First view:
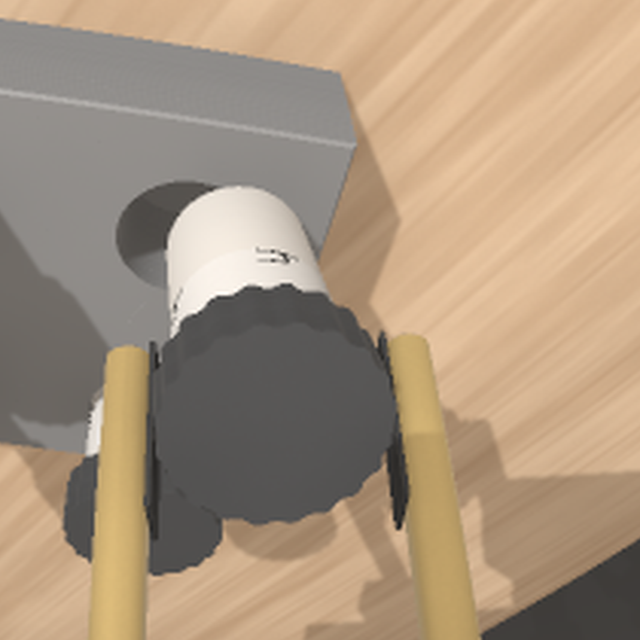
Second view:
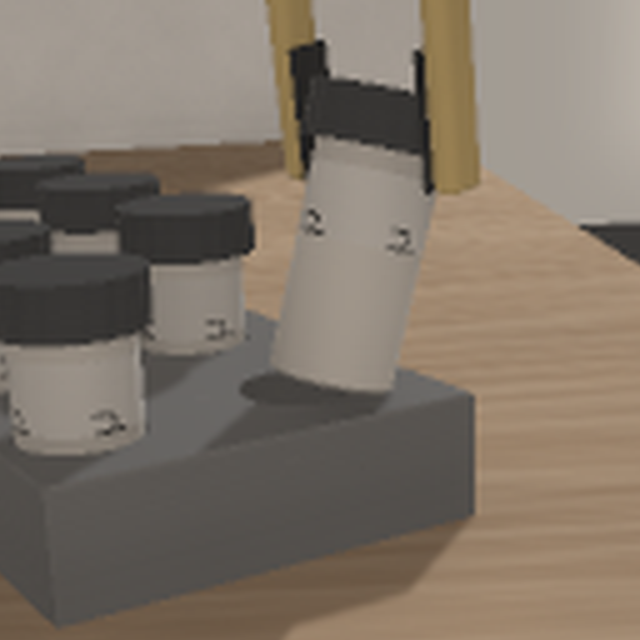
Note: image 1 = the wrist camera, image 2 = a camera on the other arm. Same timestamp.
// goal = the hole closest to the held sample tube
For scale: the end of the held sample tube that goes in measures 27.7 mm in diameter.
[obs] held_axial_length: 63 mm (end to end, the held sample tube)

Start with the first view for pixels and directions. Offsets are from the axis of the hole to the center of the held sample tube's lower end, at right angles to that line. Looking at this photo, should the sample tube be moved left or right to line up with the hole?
It should be moved left.

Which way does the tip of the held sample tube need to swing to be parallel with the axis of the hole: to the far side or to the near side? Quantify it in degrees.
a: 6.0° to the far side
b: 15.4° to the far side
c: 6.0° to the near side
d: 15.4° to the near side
d

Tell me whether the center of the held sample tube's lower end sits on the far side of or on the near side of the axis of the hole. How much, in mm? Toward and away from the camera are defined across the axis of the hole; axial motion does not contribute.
0.0 mm

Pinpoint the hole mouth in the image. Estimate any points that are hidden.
x=186, y=239

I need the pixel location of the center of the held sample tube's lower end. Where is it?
x=236, y=250

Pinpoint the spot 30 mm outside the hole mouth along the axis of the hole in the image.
x=183, y=345

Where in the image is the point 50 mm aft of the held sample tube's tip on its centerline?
x=266, y=383

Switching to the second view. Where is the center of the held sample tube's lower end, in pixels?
x=329, y=379

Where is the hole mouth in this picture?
x=300, y=386

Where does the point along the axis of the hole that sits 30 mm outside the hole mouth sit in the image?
x=295, y=255

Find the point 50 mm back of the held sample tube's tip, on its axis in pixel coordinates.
x=379, y=152

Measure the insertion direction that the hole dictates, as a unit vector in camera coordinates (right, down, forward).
[0.05, 0.94, 0.35]

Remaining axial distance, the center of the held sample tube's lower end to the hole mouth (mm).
3.5 mm

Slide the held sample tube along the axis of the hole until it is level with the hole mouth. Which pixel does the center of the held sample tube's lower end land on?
x=330, y=394

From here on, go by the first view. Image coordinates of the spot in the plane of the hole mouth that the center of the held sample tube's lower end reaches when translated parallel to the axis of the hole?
x=235, y=239

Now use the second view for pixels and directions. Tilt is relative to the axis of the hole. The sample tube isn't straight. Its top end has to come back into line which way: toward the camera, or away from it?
toward

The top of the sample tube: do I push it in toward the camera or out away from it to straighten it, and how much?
In toward the camera, 7.6 degrees

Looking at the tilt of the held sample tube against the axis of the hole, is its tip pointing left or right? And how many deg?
Left, 13.9°

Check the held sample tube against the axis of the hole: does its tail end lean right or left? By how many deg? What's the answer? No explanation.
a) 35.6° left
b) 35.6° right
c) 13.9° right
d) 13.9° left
c

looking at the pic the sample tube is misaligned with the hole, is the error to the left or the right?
to the right

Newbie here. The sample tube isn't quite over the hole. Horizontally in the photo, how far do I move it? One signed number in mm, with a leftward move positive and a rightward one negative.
+6.7 mm
